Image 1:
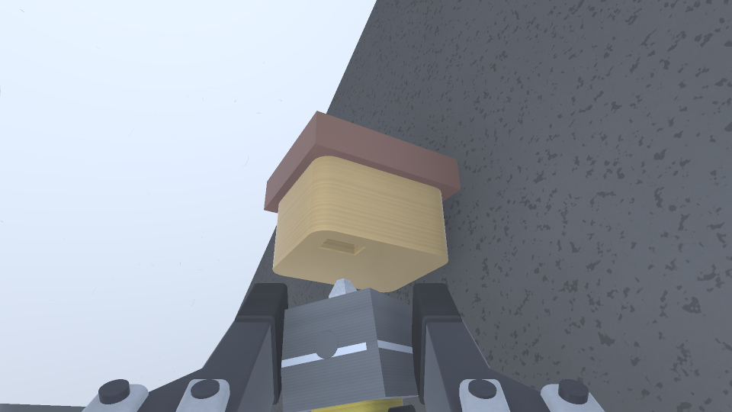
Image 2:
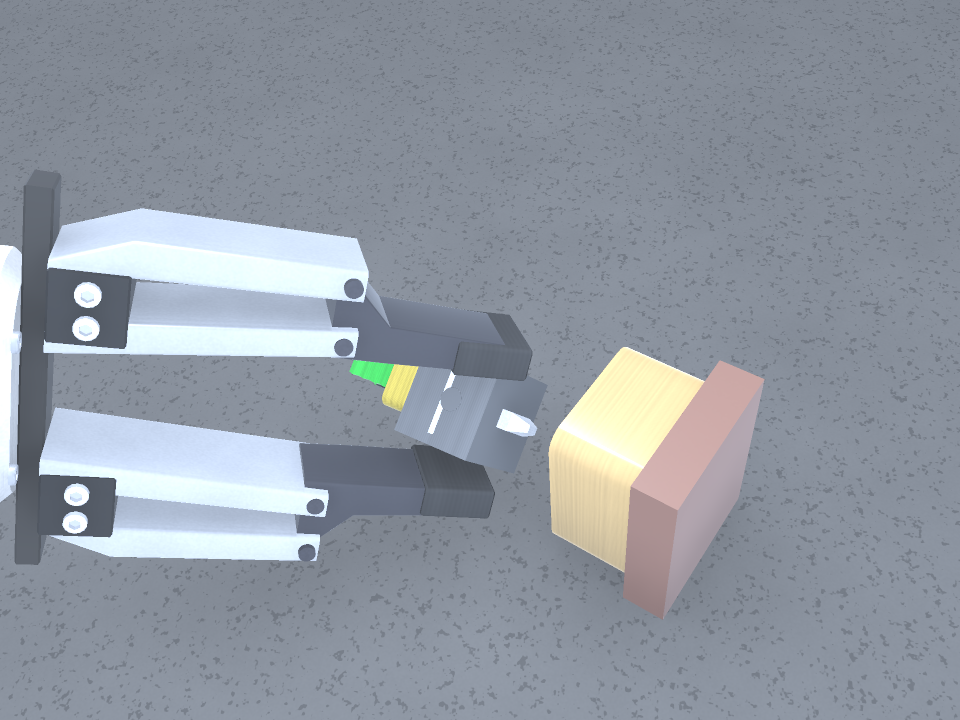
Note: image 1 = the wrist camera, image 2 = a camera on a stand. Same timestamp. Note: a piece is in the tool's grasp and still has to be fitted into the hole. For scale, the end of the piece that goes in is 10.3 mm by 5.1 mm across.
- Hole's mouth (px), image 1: (341, 247)
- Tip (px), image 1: (343, 280)
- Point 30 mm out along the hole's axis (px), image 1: (339, 352)
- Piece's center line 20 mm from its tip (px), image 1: (352, 353)
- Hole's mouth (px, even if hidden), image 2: (568, 444)
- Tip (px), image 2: (532, 430)
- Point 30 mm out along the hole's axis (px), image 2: (475, 397)
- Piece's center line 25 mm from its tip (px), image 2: (458, 401)
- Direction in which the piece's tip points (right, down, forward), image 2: [0.80, 0.29, -0.53]
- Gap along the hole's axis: 10 mm
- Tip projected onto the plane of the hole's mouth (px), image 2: (566, 447)
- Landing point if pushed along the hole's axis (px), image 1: (344, 246)
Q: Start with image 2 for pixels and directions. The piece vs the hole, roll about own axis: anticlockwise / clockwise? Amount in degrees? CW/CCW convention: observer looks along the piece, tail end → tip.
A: Clockwise, 35°
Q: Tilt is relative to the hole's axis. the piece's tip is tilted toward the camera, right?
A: yes
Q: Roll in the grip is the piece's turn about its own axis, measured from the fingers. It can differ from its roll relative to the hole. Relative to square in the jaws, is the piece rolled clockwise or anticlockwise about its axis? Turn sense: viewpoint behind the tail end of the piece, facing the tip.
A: Anticlockwise
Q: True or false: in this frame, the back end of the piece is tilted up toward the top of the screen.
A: False
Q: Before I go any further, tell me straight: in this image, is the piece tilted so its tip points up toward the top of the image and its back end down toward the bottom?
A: Yes
